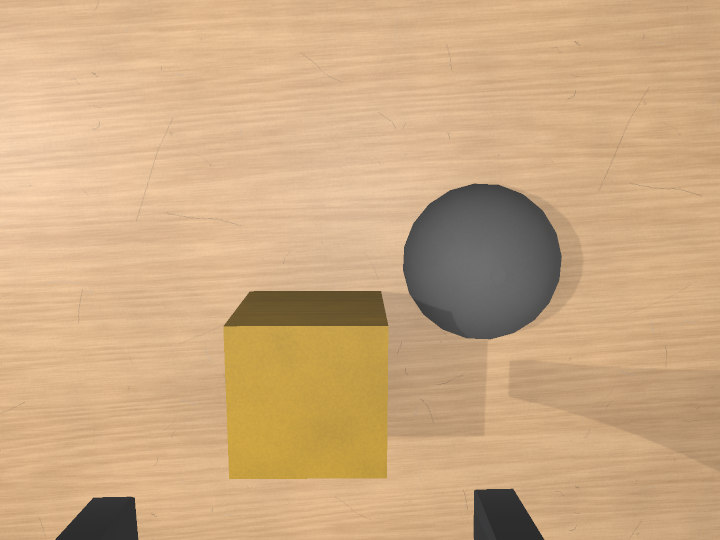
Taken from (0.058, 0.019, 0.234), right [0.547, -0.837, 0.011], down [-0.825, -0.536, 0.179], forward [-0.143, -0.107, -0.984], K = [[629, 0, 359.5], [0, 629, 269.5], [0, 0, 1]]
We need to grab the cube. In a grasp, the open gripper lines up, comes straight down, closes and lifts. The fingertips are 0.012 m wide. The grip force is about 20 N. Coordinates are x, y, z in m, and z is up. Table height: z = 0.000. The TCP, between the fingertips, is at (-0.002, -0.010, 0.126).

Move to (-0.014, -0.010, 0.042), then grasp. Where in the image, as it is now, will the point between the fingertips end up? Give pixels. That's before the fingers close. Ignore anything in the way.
(304, 397)

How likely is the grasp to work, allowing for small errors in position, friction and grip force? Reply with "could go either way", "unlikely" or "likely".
likely
